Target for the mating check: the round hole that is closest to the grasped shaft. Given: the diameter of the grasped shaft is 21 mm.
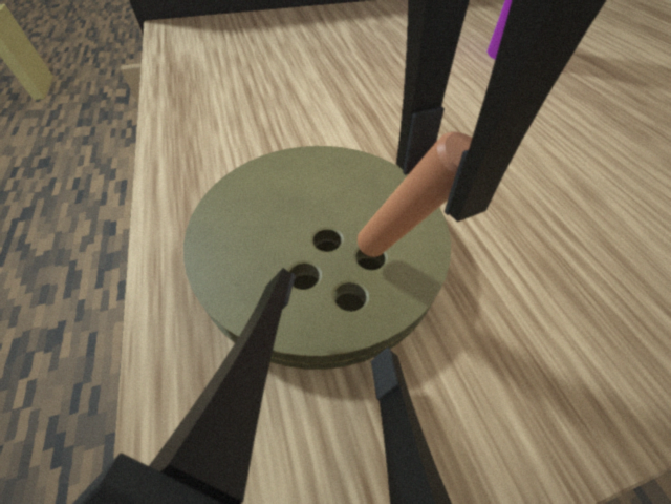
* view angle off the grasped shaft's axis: 29°

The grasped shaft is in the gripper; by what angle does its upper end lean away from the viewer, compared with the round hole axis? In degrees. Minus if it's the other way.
-14

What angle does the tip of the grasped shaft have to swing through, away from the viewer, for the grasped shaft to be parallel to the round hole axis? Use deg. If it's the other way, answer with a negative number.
-14
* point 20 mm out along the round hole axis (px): (373, 240)
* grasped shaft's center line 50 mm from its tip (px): (403, 210)
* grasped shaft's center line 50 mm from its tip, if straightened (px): (381, 187)
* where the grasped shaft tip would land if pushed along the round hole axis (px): (368, 256)
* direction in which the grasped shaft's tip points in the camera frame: [-0.25, 0.32, 0.92]
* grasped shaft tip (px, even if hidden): (371, 242)
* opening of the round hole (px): (370, 257)
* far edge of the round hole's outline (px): (372, 245)
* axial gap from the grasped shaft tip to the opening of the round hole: 17 mm
